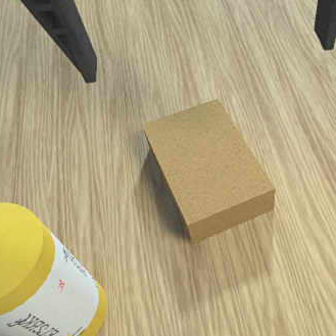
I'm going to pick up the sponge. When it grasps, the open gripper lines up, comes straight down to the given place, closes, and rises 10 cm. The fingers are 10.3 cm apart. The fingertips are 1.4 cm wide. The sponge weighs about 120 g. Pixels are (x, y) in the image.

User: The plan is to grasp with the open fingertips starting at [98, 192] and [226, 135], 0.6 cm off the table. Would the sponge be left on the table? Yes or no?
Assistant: Yes
